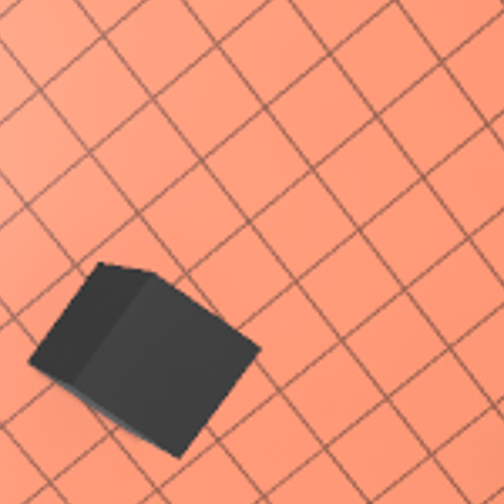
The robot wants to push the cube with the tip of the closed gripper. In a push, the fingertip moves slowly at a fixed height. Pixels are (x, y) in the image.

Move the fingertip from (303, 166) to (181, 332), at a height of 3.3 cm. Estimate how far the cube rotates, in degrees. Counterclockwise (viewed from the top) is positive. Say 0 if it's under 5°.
0
